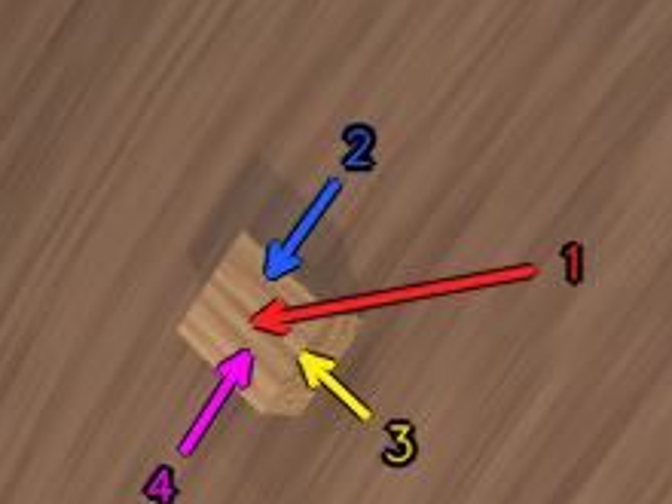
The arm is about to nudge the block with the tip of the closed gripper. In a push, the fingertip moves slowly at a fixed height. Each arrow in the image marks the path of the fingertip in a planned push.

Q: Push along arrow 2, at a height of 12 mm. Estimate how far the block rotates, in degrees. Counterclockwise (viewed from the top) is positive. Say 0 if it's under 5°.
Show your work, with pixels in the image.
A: The push goes from (335, 184) to (271, 273).
In the image, it goes mostly down.
The center of mass is at (271, 324). Projected to the push's height, it's at (264, 323).
The push's line passes left of the center of mass.
Pushing down, left of the center of mass, turns it counterclockwise.
Answer: 25
